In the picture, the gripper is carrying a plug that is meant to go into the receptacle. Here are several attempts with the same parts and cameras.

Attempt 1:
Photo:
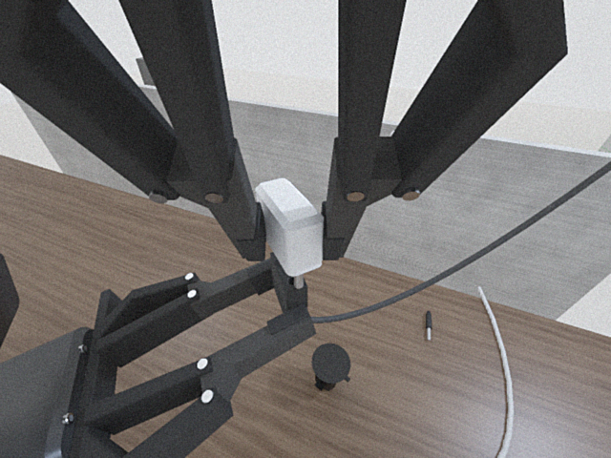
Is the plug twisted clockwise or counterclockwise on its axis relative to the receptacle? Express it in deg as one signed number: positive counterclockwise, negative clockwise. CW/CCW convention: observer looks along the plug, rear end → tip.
+7
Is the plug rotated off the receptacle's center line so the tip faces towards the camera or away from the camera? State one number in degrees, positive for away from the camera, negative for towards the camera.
0
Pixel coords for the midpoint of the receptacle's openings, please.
[287, 267]

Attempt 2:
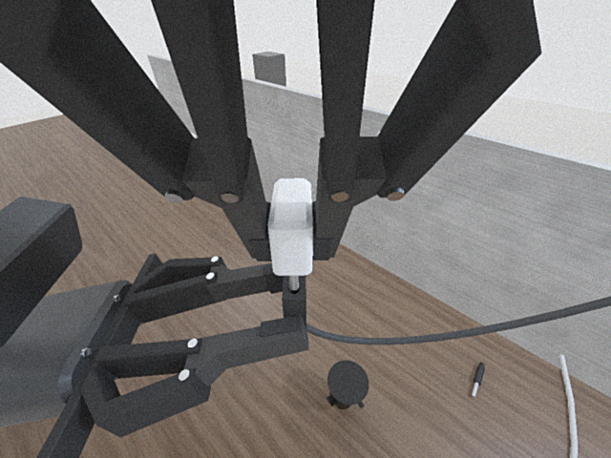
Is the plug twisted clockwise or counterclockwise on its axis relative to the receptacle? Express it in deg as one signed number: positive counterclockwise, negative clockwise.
0
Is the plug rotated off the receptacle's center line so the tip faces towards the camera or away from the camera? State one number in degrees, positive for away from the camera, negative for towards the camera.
0
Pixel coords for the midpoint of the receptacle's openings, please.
[294, 274]

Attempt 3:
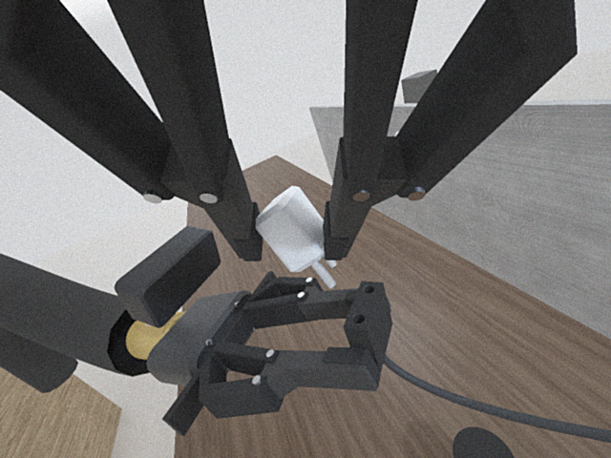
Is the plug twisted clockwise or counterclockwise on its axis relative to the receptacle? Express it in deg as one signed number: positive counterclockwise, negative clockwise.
+23
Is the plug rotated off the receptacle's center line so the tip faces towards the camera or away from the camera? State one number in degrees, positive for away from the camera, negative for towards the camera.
-12
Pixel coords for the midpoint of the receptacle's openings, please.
[364, 302]

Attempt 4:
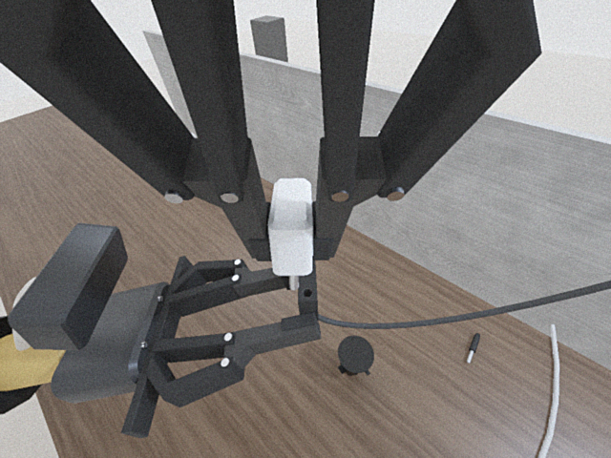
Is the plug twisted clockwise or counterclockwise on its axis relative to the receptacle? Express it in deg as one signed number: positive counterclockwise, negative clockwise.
0
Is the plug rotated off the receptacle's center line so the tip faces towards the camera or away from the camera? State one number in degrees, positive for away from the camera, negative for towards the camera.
-6
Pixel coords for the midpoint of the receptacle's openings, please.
[307, 279]

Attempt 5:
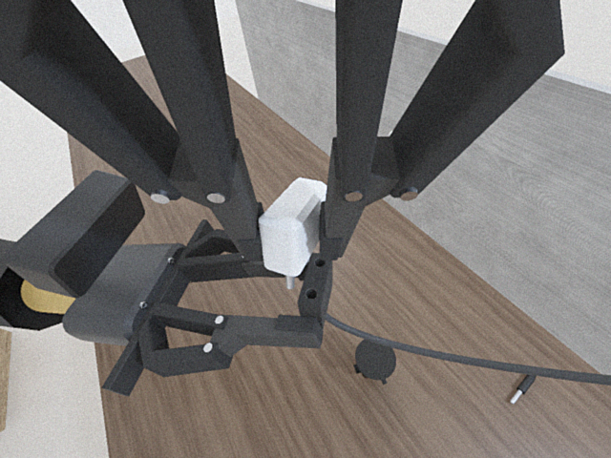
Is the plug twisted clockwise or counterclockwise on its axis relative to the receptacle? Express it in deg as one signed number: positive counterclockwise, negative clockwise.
-8
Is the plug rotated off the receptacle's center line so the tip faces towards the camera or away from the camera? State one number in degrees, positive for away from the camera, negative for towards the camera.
-10
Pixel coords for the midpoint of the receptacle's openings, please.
[315, 277]

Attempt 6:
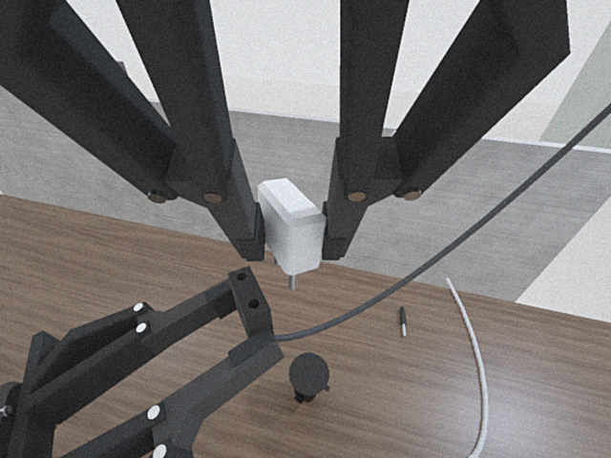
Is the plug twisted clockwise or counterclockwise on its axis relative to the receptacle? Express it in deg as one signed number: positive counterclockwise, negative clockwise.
0
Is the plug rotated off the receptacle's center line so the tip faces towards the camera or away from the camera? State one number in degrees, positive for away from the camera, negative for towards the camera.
-2
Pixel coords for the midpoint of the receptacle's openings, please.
[247, 289]

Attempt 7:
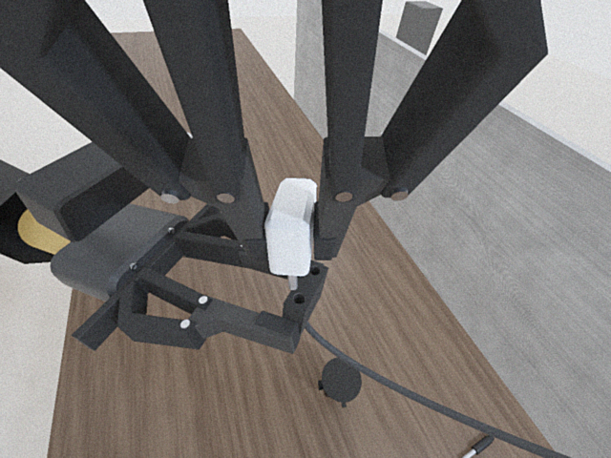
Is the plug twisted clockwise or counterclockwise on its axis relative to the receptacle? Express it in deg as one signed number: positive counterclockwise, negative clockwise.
+19
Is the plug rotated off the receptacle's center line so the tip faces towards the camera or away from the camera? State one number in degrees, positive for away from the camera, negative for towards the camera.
-9
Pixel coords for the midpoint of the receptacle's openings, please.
[307, 283]

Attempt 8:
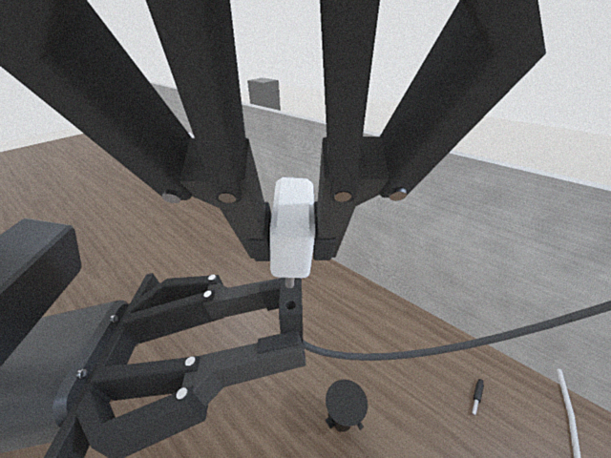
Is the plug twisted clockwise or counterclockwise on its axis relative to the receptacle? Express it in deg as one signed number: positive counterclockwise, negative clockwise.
-1
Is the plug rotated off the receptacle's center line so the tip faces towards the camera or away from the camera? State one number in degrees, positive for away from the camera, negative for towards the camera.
+10
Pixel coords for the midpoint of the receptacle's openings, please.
[290, 290]
